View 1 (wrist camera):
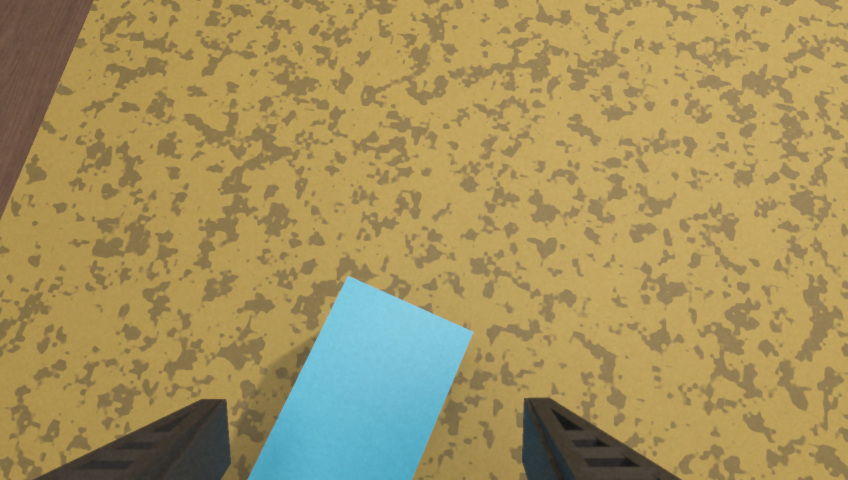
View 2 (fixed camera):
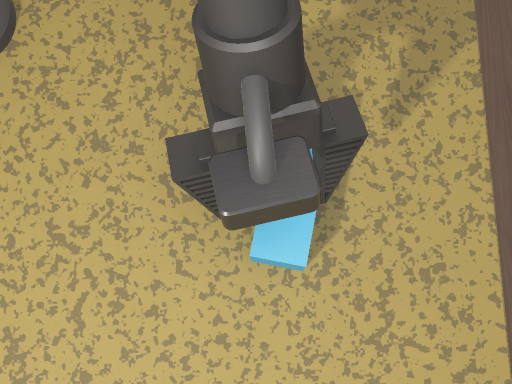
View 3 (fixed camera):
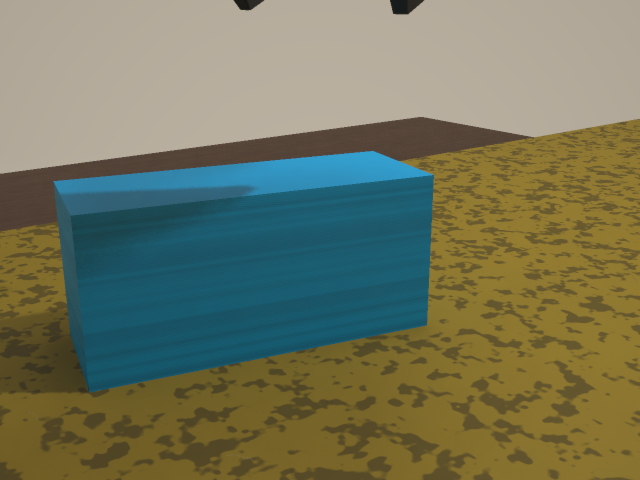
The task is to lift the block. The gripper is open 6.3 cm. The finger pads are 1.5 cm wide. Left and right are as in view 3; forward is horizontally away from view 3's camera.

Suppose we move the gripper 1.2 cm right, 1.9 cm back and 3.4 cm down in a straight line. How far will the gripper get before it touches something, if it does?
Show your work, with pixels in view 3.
Path of the gripper's tip: (329, 1) to (368, 111)
Height above the table: 12.0 cm to 8.6 cm
Nothing is in the way.
Answer: All the way
